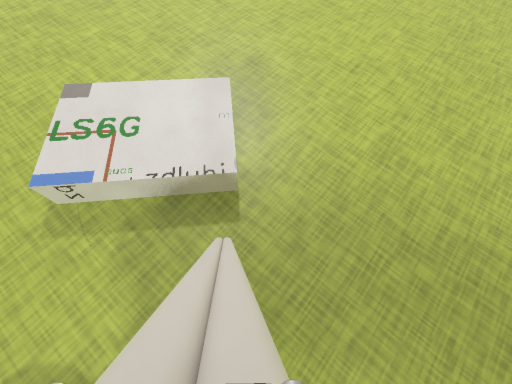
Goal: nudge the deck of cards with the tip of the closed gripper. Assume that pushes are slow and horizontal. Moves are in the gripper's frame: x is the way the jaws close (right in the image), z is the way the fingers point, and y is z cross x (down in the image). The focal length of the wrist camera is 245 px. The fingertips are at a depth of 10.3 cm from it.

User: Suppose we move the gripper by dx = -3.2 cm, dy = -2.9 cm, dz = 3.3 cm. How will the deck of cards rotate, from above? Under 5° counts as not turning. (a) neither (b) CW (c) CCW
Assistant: a

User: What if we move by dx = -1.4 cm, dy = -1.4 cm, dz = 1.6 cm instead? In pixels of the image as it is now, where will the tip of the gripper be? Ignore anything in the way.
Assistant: (196, 204)
